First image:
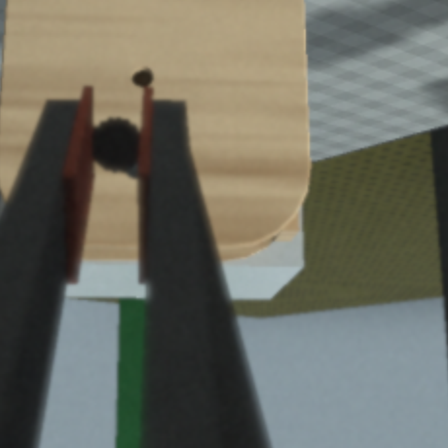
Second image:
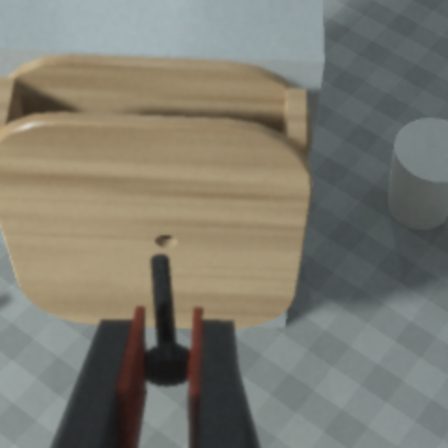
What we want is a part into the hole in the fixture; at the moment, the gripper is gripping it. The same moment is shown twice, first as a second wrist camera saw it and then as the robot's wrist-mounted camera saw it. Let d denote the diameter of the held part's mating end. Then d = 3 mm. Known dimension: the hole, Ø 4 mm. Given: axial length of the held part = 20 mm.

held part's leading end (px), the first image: (135, 169)
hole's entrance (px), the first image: (142, 76)
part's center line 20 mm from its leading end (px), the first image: (115, 143)
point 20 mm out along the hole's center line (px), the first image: (144, 33)
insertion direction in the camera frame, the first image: [-0.06, 0.32, 0.95]
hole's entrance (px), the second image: (165, 241)
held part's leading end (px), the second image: (159, 259)
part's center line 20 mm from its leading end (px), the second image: (169, 371)
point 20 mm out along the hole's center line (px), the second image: (158, 337)
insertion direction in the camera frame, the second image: [0.02, -0.86, 0.51]
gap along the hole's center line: 18.9 mm
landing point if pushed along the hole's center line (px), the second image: (167, 161)
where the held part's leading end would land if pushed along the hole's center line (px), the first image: (134, 198)
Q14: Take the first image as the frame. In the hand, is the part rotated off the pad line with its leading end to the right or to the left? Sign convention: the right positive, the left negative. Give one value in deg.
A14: 6
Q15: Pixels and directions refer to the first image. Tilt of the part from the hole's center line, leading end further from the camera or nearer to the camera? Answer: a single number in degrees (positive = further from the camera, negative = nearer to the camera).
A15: 5
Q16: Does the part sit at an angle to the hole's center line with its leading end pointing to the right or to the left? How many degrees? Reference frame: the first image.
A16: right, 7°
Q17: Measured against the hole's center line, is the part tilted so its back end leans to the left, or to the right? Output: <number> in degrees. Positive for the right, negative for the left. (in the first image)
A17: -7
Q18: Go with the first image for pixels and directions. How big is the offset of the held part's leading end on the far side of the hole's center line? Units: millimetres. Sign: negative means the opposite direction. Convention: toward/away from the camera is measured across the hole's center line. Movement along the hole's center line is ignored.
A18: -21.9
